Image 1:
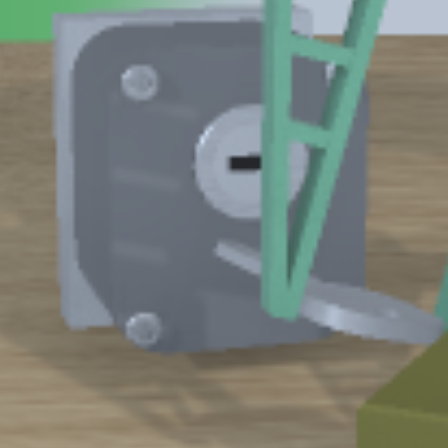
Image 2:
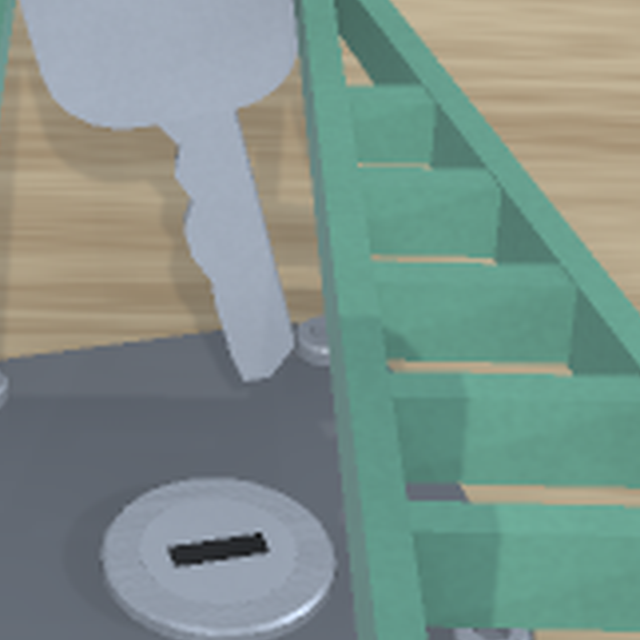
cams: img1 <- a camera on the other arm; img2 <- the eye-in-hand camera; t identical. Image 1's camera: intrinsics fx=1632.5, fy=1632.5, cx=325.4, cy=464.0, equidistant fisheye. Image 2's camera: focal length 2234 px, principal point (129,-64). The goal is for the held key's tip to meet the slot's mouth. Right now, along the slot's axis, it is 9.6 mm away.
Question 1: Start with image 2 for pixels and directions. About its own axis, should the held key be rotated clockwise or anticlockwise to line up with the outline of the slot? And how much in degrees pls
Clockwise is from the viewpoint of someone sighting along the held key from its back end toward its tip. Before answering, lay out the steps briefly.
Across its tip, its midline runs from (244,374) to (269,369)
Matched to the slot, that would run from (244,376) to (269,367)
So it's rolled about 15° clockwise
So: Anticlockwise, 15°
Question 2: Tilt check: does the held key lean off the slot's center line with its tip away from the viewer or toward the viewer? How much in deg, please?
Away, 3°
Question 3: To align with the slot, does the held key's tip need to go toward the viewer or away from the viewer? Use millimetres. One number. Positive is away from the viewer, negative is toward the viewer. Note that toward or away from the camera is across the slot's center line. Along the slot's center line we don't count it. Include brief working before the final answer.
Image 2: tip at (257,371), slot at (218,550)
Image 1: tip at (228,246), slot at (252,163)
Let g be the gap along the axis, d the offset away from image 2's camera, and s the offset to the right in image 2
s ≈ 2.9 mm
In image 2 it looks 16.5 mm out along the axis: 0.76 g + 0.65 d - 0.01 s = 16.5
In image 1 it looks 14.4 mm across the axis (down is positive): 0.95 d + 0.32 s = 14.4
Solving: g = 9.6 mm, d = 14.2 mm
So: -14.2
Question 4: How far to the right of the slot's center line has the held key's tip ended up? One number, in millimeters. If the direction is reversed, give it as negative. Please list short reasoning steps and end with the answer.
Tip at (257,371), slot at (218,550)
Gap along the axis ≈ 9.6 mm
Pushed straight in, it lands at (253,453)
Its miss has a component of 30.5 px to the right
Scale that way ≈ 10.7 px/mm
Offset = 30.5 / 10.7 = 2.9 mm
So: 2.9
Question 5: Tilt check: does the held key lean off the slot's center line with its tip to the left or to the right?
Right
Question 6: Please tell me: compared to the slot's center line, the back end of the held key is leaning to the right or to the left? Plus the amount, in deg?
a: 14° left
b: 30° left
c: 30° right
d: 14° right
a
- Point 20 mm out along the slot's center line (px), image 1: (285,186)
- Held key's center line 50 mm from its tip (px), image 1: (392,326)
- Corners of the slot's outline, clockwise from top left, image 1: (228,156), (276,153), (276,169), (228,172)
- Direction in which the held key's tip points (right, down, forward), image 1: [-0.54, -0.34, 0.77]
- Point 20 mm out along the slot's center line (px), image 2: (225,368)
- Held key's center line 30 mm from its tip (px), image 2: (187,108)
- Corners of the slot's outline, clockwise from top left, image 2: (166,547), (261,532), (270,553), (174,568)
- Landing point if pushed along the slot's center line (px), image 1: (214,233)
